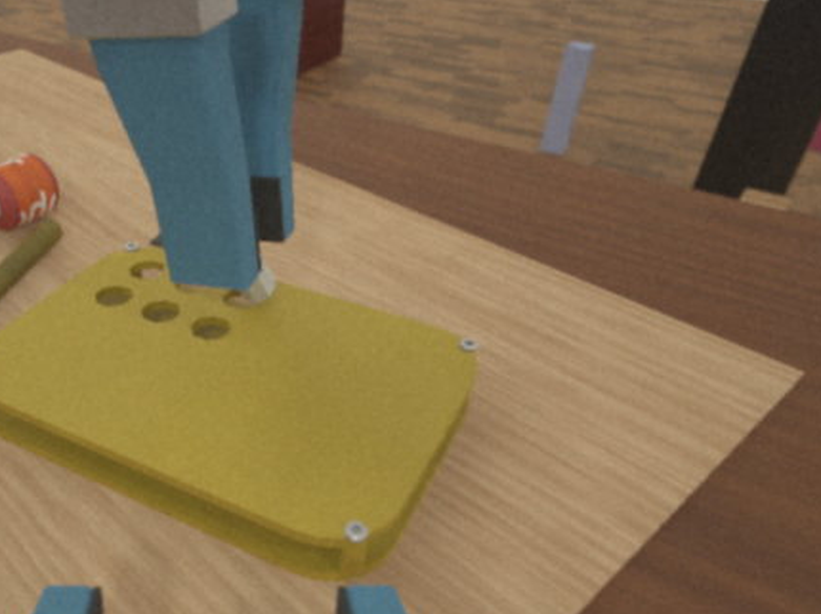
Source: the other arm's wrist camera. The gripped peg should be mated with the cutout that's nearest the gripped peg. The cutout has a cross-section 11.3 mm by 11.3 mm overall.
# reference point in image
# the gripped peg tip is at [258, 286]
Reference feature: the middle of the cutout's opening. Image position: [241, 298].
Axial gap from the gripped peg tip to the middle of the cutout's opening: 3 mm
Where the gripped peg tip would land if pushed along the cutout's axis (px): [258, 295]
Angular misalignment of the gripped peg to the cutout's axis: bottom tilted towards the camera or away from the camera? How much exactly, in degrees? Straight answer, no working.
Away, 31.0°
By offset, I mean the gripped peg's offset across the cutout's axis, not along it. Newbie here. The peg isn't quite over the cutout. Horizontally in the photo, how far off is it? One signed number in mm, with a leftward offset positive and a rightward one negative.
-5 mm
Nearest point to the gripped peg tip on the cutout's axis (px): [241, 290]
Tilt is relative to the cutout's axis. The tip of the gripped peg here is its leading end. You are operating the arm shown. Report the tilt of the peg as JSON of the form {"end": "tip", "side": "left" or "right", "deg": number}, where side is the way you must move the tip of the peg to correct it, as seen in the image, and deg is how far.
{"end": "tip", "side": "left", "deg": 15.9}
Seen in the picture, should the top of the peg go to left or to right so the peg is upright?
right
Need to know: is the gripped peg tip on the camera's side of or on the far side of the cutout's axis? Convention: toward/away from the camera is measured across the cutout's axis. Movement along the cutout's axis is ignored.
Far side
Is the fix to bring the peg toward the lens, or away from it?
Toward the lens, 2 mm.
